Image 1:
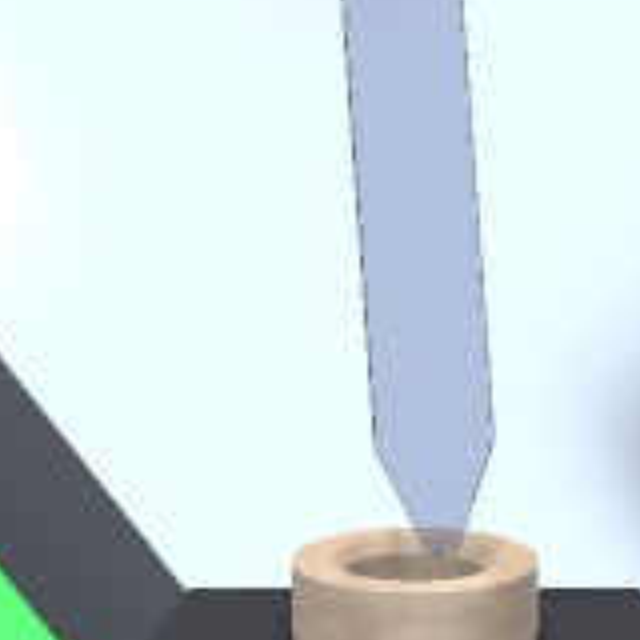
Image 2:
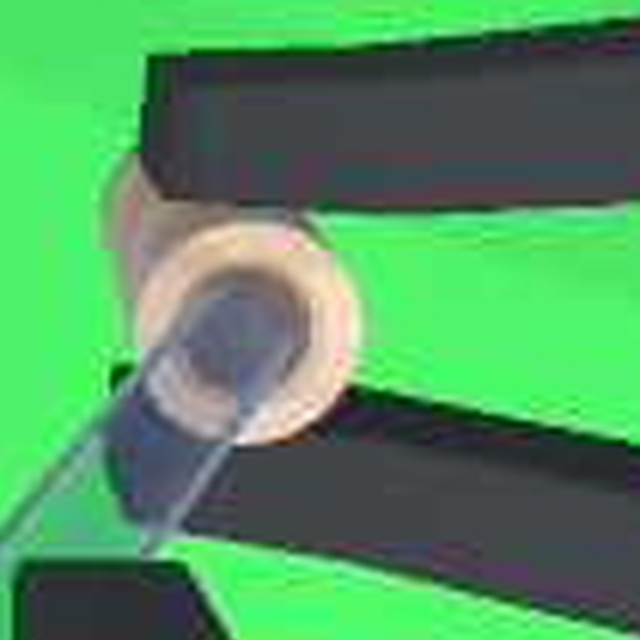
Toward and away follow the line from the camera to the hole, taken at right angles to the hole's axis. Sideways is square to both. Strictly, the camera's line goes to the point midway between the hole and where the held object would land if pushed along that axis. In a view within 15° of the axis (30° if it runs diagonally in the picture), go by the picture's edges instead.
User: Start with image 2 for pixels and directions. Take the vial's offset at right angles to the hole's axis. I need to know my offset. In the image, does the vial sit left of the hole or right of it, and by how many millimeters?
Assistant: Right of it, 1.2 mm

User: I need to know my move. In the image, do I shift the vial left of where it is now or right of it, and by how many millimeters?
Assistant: Left of it, 1.2 mm

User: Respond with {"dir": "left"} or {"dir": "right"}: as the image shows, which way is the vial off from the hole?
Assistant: {"dir": "right"}

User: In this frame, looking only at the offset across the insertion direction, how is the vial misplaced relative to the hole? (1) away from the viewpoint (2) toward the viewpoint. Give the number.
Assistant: 2

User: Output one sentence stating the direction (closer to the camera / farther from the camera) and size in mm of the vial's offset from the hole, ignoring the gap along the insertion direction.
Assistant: The vial is 1.4 mm closer to the camera.

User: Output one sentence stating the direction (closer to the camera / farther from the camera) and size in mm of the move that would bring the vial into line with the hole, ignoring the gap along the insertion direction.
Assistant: Move it 1.4 mm farther from the camera.

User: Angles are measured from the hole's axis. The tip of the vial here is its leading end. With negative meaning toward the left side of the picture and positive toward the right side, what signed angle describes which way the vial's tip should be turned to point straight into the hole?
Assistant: -18°
